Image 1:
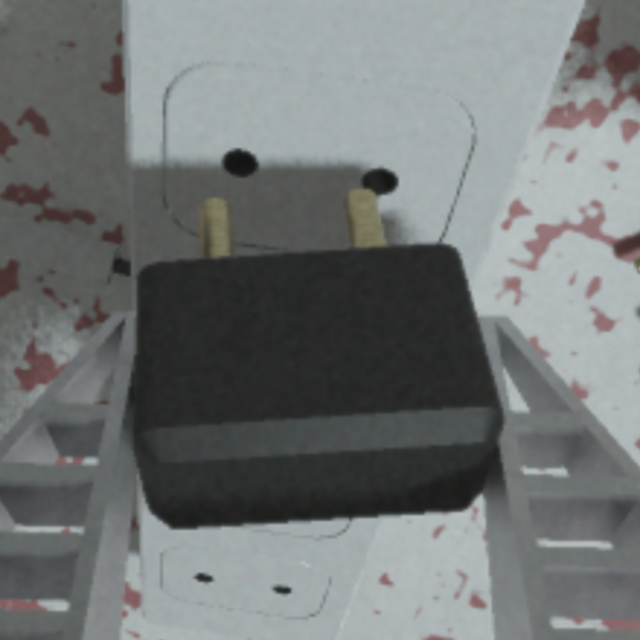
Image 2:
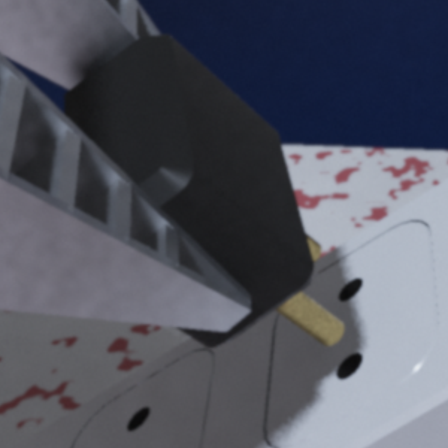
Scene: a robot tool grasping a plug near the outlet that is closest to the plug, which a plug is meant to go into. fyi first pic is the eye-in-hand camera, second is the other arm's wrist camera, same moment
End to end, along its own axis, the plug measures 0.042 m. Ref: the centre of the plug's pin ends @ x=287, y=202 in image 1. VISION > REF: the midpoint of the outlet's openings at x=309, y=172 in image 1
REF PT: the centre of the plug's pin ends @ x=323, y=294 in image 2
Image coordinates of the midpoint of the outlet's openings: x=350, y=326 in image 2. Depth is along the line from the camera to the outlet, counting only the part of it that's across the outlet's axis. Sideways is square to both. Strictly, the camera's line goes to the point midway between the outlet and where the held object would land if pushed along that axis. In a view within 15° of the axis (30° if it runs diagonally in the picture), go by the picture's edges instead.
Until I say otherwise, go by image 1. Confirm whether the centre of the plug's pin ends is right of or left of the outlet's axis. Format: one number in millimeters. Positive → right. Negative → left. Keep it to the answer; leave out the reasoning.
-3
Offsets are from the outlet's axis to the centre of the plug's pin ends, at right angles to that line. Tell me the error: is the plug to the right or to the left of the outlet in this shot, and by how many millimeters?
To the left, 3 millimeters
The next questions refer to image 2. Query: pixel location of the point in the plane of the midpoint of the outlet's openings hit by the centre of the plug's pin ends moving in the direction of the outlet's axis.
x=348, y=317
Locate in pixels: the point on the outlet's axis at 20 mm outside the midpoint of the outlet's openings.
x=261, y=244
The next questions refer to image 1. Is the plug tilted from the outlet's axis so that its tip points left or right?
left
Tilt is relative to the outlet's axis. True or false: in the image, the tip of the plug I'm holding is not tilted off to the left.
False
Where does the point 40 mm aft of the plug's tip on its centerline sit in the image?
x=317, y=472
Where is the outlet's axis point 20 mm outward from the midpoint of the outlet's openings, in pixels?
x=297, y=283
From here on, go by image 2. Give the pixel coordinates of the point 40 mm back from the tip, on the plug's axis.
x=120, y=136
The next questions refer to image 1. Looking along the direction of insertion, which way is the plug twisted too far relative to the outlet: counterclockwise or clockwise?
counterclockwise
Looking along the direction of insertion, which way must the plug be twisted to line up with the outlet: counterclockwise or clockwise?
clockwise
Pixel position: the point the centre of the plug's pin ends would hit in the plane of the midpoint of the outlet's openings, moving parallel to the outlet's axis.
x=291, y=172
